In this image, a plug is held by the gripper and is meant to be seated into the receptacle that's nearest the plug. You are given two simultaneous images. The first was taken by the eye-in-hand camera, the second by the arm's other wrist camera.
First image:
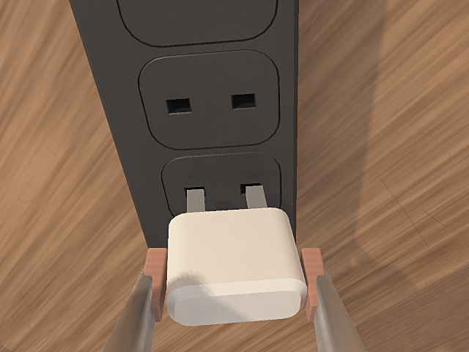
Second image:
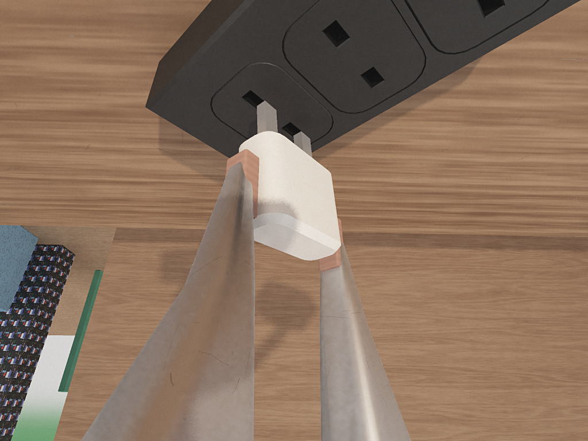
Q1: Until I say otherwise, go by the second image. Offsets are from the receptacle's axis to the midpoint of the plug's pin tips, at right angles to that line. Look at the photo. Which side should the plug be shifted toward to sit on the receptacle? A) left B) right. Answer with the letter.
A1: A
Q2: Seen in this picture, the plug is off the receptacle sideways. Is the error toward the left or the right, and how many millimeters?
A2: Toward the right, 4.8 mm
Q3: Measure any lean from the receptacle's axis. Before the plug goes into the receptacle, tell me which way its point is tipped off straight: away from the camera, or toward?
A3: Toward
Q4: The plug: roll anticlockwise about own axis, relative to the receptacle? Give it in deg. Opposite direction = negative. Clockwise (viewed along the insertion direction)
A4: -5
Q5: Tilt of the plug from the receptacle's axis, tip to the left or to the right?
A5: left
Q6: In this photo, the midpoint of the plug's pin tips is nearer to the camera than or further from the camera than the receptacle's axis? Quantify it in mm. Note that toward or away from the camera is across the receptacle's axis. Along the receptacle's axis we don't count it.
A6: nearer, 3.0 mm
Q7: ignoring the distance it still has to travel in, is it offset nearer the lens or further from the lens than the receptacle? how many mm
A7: nearer the lens, 3.0 mm
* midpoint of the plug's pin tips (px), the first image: (224, 190)
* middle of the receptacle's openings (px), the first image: (222, 191)
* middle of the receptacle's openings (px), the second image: (273, 116)
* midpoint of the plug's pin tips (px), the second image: (285, 122)
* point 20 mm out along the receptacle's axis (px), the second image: (271, 154)
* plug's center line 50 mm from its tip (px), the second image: (294, 239)
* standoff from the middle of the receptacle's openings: 6.1 mm
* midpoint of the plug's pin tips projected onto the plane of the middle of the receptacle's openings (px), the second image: (285, 111)
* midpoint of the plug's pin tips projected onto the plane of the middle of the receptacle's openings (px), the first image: (225, 180)
